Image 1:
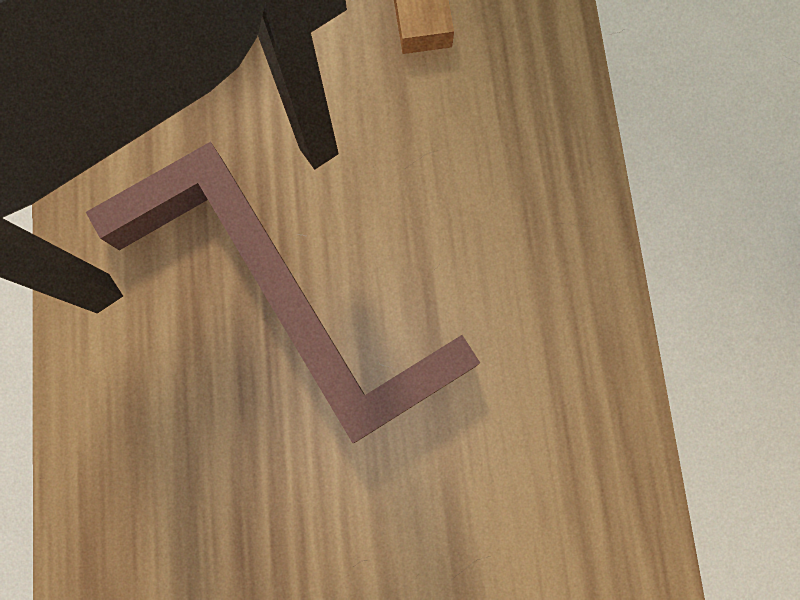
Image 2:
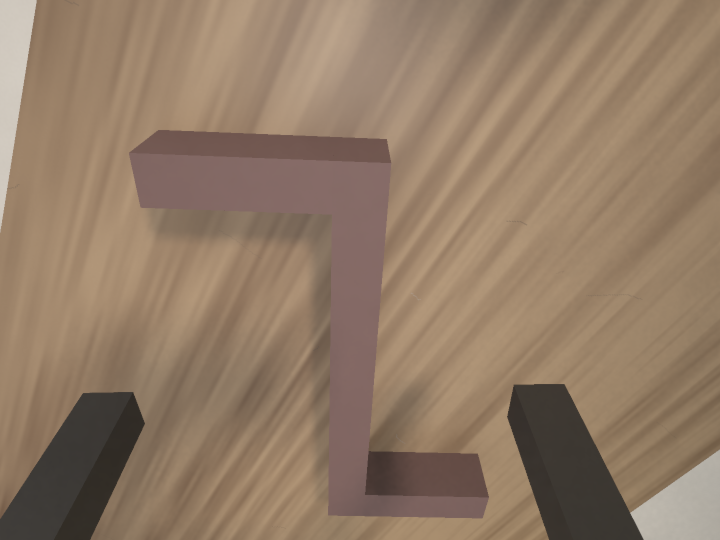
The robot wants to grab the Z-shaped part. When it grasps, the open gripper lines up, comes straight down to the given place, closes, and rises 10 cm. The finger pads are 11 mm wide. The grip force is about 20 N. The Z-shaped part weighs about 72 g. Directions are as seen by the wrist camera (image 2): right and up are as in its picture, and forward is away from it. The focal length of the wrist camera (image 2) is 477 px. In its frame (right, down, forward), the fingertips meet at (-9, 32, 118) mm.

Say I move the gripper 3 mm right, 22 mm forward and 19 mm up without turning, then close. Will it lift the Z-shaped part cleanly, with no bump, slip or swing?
No

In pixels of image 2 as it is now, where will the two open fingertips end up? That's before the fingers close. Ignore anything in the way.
(187, 316) and (496, 310)

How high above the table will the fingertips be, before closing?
25 mm

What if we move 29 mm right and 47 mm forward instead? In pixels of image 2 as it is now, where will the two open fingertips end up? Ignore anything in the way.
(287, 365) and (550, 360)
